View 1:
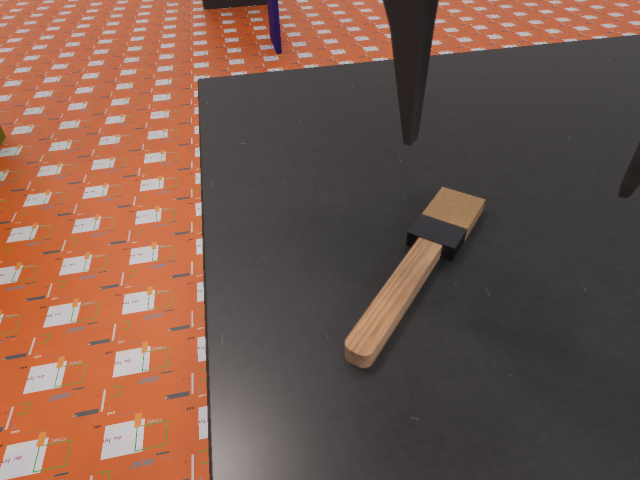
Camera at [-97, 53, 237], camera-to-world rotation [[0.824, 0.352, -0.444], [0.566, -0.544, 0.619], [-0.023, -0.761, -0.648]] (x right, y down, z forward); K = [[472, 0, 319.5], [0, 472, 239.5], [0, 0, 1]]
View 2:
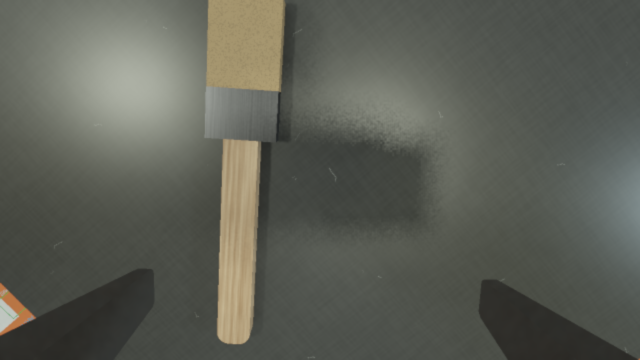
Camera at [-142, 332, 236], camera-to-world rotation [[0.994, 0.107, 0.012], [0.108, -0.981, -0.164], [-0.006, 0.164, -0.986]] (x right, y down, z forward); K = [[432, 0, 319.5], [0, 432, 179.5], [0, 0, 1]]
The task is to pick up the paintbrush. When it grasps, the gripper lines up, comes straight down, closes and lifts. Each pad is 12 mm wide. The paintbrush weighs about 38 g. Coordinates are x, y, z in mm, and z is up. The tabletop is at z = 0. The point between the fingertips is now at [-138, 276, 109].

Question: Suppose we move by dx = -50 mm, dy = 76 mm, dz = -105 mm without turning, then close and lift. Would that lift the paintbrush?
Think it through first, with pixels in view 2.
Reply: Open fingertips: [142, 56] and [336, 62]
Their height above the table: 4 mm
Way in: clear.
The fingers overlap it by 8 mm from their tips.
Width at the pads: 35 mm
Once gripped, the pads press on it head-on.
Weight: about 38 g
Center of mass: [242, 151], 48 mm horizontally from the middle of where it's gripped
The pads can hold that.
Answer: Yes.

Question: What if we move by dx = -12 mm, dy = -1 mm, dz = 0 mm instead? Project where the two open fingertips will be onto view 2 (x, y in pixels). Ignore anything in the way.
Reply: [113, 284] and [439, 295]

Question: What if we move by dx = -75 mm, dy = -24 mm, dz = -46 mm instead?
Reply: [16, 275] and [255, 283]

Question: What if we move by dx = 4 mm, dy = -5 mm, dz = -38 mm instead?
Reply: [200, 260] and [453, 268]

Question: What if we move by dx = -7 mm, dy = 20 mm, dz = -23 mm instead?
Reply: [162, 205] and [447, 213]

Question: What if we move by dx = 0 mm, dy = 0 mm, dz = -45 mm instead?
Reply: [195, 241] and [441, 249]

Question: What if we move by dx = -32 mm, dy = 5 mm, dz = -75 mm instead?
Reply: [147, 206] and [358, 212]

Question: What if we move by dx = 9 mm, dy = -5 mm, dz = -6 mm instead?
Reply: [189, 296] and [498, 305]
